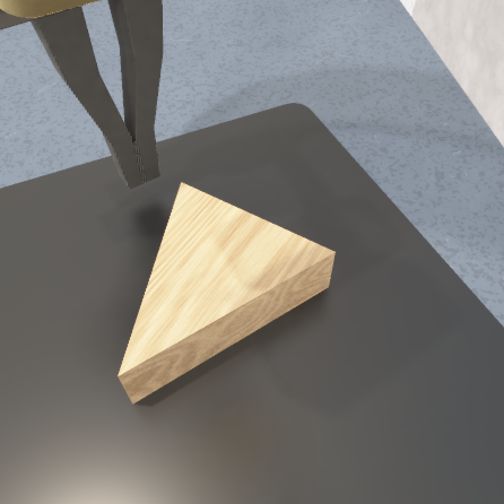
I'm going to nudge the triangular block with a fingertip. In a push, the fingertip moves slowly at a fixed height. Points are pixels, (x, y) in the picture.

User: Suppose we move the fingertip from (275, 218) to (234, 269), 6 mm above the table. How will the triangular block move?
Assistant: It slides along with almost no turn.
